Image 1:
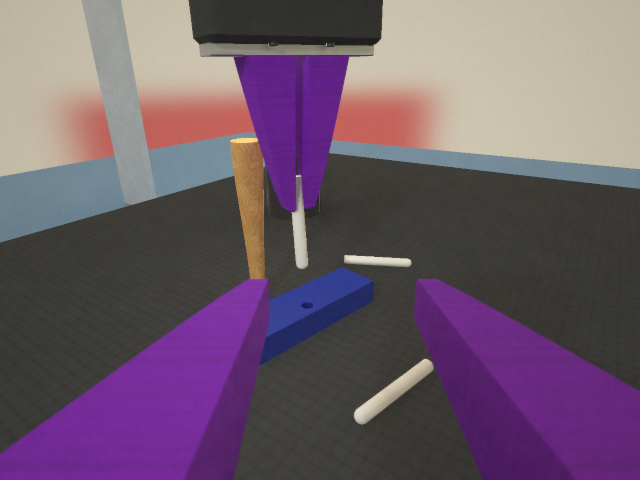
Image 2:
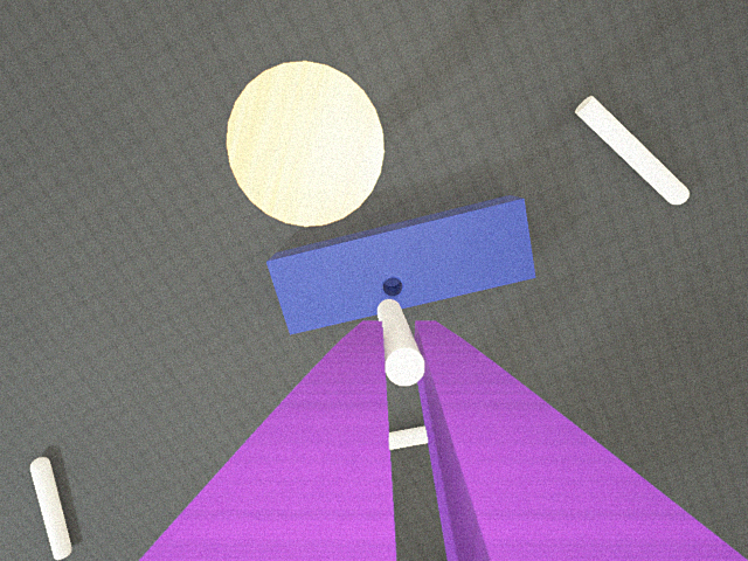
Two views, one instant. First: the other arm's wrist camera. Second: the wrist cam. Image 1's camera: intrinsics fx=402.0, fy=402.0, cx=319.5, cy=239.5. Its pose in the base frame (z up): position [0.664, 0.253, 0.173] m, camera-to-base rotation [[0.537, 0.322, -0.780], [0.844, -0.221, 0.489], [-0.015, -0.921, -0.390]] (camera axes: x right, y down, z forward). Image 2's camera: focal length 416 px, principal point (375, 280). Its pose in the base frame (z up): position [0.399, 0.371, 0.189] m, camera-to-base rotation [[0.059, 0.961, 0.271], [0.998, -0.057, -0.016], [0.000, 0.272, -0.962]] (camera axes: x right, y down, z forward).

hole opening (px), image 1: (307, 304)
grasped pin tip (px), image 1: (302, 268)
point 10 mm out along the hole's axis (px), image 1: (307, 292)
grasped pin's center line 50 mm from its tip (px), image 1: (296, 196)
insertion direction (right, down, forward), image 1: [0.01, 0.92, 0.39]
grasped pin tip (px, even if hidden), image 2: (388, 308)
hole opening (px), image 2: (392, 287)
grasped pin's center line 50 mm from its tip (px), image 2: (400, 349)
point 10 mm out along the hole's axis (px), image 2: (393, 294)
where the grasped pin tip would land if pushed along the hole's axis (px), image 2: (386, 285)
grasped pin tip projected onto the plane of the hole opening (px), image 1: (303, 305)
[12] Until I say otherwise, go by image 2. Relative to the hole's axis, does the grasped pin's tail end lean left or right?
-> right
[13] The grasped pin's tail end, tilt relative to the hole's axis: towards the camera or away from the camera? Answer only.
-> towards
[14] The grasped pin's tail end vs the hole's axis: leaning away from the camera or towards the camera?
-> towards
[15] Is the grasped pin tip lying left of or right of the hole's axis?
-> left
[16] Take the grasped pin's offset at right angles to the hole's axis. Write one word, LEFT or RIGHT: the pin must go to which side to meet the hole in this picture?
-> RIGHT
